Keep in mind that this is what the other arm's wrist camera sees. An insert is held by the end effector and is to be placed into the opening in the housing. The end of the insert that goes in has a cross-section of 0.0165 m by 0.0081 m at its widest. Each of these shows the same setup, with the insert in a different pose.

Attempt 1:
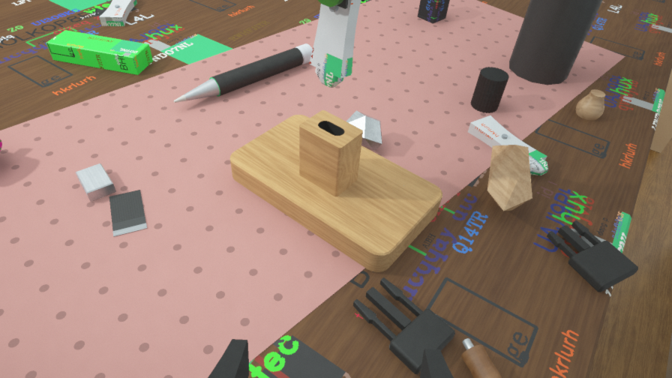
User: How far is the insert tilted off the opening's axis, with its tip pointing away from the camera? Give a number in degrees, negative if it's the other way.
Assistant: -9

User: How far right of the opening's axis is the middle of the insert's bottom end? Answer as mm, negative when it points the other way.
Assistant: -3

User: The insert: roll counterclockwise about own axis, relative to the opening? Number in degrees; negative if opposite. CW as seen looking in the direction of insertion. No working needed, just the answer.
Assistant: -2
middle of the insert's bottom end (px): (327, 84)
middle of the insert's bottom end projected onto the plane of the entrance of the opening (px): (325, 128)
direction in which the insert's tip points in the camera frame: [-0.15, 0.81, 0.57]

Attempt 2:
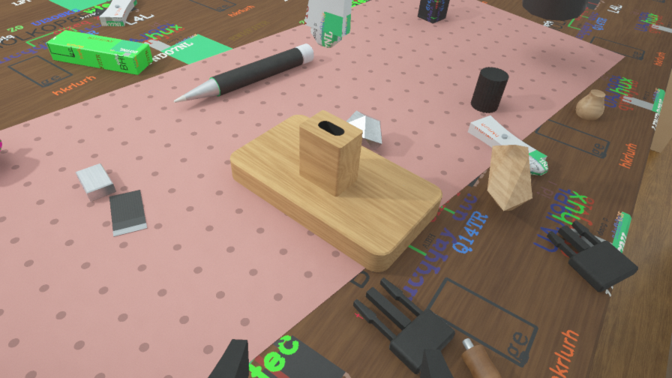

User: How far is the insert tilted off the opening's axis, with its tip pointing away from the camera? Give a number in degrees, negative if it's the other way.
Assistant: -6

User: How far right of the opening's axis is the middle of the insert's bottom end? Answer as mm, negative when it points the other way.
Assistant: -6

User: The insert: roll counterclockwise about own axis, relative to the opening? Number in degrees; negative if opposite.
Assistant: 9
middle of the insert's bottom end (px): (324, 45)
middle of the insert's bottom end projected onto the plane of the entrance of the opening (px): (321, 122)
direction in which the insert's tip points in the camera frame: [-0.14, 0.78, 0.61]

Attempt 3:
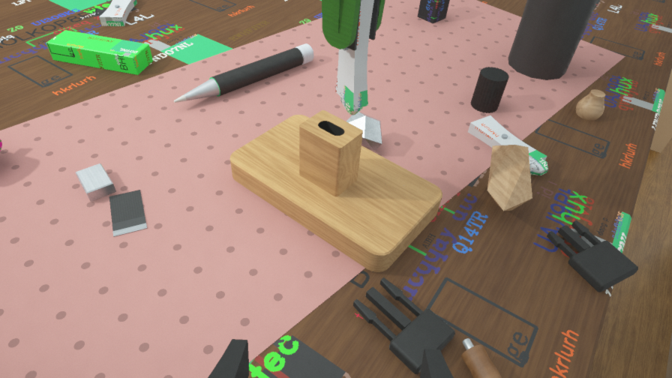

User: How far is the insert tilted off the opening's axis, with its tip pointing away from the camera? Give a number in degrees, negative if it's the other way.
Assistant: -3

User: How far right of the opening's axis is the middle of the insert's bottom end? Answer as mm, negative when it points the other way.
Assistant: 10

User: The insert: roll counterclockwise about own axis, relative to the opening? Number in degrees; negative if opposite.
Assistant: -24
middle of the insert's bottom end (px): (351, 111)
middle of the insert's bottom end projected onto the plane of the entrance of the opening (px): (350, 122)
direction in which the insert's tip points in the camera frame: [0.00, 0.75, 0.66]

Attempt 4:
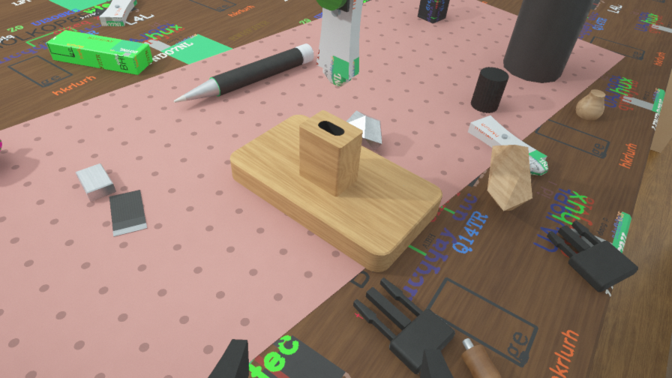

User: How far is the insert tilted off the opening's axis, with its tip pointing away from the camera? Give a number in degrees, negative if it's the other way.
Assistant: 0

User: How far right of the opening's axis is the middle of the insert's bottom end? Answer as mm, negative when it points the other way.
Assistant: 1

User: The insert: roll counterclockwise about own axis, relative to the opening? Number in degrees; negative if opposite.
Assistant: 0
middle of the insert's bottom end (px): (336, 83)
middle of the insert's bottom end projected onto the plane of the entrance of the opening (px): (333, 126)
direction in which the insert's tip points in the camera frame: [-0.06, 0.72, 0.70]

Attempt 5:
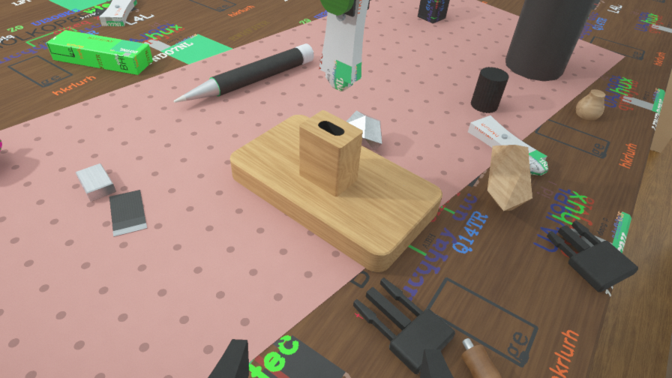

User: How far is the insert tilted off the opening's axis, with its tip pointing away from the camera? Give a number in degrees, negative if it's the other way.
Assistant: -3

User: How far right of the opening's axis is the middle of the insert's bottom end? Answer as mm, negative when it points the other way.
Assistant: 2

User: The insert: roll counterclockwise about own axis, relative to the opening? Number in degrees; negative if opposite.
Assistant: 0
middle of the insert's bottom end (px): (338, 88)
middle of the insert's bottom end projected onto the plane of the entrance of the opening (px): (335, 125)
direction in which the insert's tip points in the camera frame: [-0.10, 0.75, 0.66]

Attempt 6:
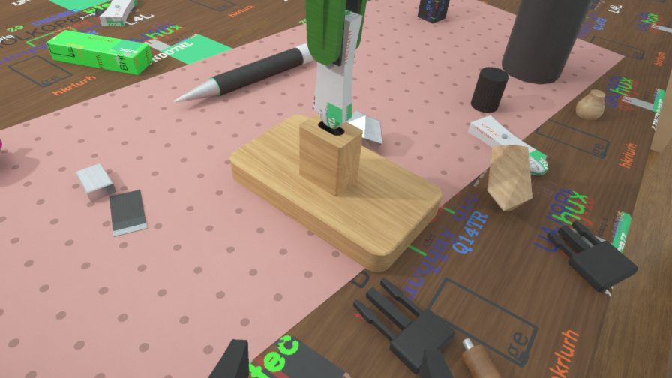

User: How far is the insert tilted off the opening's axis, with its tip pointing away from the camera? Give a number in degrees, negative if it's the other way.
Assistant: 0

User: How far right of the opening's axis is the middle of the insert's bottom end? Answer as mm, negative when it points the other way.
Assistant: 0

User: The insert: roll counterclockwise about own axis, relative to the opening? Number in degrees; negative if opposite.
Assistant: 0
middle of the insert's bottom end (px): (331, 125)
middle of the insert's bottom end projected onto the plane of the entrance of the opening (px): (331, 128)
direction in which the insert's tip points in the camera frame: [-0.06, 0.72, 0.70]

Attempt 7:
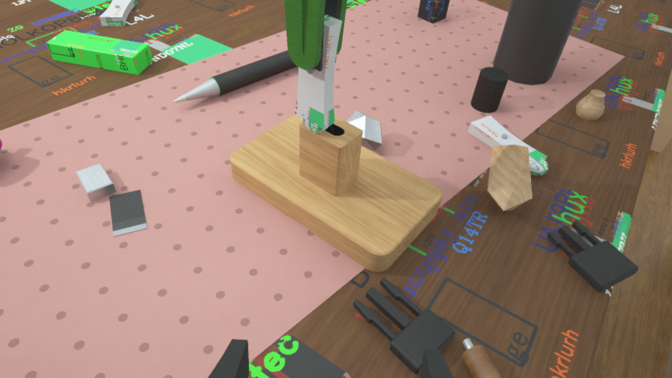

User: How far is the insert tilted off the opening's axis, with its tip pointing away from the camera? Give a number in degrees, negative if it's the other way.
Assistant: 0

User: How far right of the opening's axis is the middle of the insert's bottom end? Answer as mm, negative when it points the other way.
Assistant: -9

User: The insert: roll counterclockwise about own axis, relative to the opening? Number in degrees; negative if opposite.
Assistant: 0
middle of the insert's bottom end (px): (314, 130)
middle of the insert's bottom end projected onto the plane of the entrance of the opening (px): (314, 130)
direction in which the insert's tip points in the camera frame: [-0.06, 0.72, 0.69]

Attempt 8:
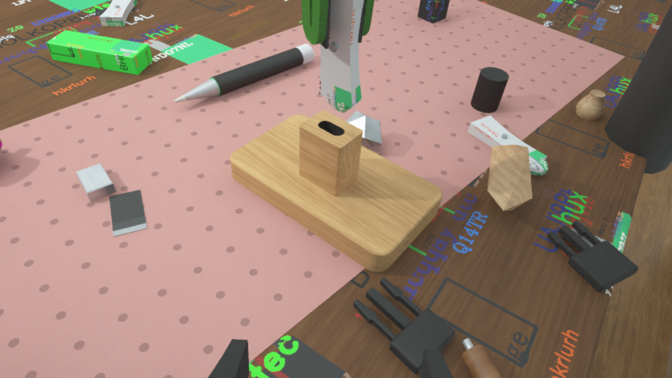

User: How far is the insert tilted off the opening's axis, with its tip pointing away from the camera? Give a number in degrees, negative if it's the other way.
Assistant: 5

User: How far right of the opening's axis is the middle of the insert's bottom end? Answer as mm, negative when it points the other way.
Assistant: 4

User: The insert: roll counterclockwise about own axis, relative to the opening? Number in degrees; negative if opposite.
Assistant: 4
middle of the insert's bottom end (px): (340, 109)
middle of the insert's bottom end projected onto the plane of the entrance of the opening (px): (338, 132)
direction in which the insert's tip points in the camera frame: [0.02, 0.66, 0.76]
